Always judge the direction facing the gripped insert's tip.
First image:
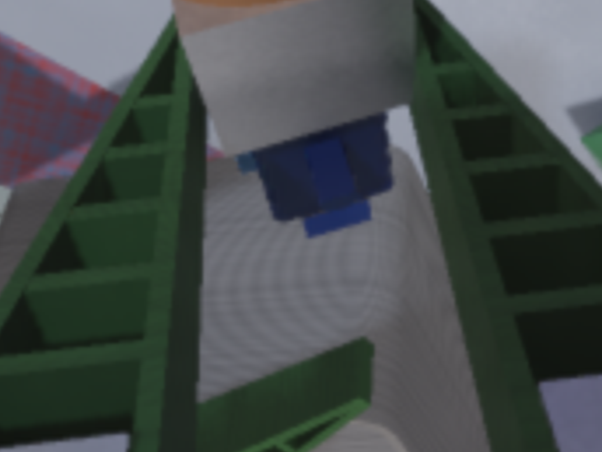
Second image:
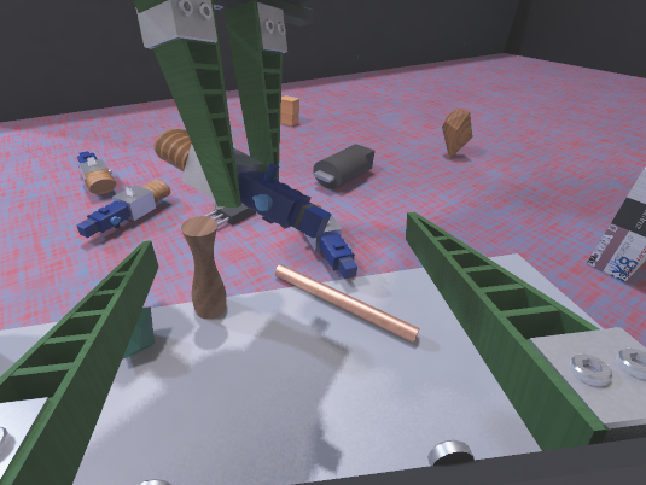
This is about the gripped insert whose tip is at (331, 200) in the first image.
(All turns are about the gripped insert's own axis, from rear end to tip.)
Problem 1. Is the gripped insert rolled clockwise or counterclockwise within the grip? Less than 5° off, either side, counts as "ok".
clockwise
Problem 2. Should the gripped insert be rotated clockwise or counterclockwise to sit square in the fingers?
counterclockwise
